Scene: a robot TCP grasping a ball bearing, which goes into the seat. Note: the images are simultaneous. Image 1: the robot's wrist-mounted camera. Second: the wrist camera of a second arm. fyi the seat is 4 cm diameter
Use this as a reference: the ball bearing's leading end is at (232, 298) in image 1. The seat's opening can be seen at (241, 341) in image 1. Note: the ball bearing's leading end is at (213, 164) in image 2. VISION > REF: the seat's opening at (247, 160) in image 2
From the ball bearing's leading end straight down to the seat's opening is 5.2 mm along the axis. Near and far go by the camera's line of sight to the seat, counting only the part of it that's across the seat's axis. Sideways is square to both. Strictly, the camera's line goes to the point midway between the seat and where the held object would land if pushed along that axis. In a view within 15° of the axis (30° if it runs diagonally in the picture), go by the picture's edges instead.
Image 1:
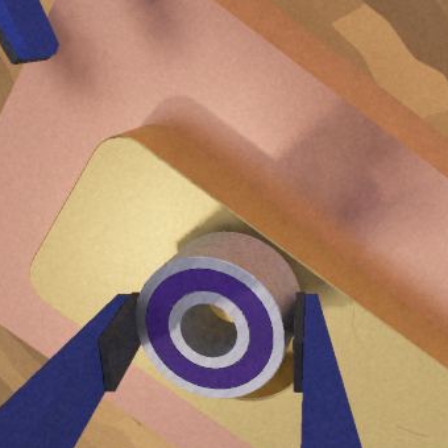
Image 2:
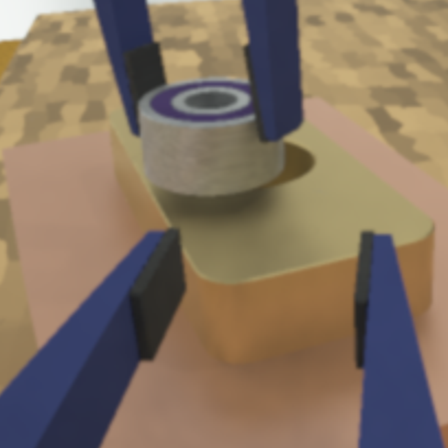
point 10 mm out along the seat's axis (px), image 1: (232, 359)
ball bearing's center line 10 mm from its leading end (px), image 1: (220, 314)
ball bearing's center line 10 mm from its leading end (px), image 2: (212, 130)
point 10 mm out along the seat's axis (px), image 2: (245, 129)
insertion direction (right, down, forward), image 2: [-0.02, 0.93, 0.36]
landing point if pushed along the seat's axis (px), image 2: (215, 181)
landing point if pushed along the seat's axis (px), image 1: (238, 290)
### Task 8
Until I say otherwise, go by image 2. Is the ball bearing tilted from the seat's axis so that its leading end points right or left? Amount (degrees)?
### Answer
1.3 degrees left
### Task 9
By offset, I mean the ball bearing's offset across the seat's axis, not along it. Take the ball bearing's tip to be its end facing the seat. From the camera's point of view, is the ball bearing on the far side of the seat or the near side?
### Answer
The near side
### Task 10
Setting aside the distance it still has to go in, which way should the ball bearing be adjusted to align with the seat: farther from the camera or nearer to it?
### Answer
Farther
